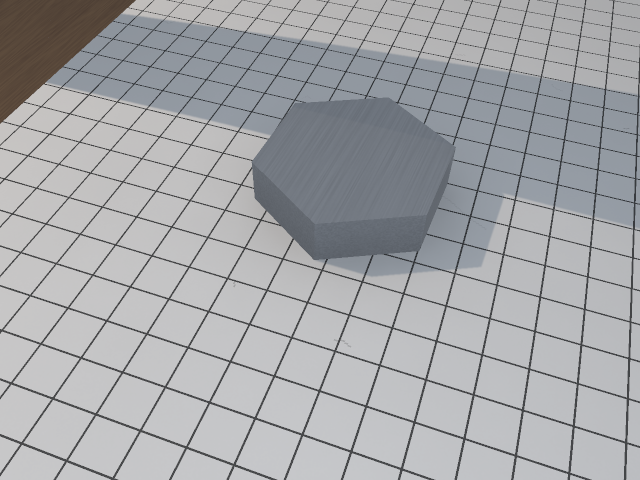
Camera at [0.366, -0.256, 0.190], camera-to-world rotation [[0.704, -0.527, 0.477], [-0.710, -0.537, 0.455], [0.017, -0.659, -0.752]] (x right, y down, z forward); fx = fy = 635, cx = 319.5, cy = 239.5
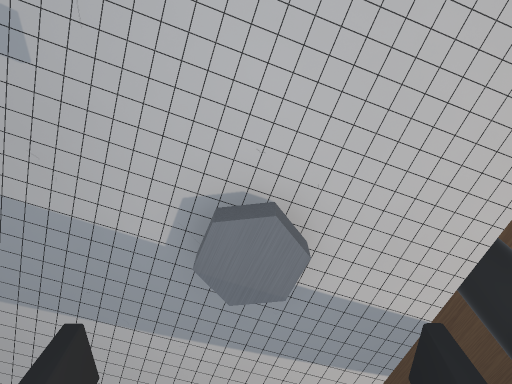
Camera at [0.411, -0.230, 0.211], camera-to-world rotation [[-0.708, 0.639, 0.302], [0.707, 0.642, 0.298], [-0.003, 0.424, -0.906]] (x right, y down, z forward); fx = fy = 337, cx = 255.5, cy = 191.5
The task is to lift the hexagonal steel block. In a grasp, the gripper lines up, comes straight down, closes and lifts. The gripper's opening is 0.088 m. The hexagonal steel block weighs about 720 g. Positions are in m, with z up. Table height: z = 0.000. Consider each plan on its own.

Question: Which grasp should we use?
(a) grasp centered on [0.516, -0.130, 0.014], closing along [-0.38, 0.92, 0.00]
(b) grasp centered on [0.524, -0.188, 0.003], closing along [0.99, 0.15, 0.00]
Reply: (a)

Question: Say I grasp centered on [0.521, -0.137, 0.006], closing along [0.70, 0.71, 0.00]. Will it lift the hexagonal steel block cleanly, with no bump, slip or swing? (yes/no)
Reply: yes

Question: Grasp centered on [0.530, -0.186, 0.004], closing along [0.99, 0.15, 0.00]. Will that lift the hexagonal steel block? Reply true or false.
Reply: false
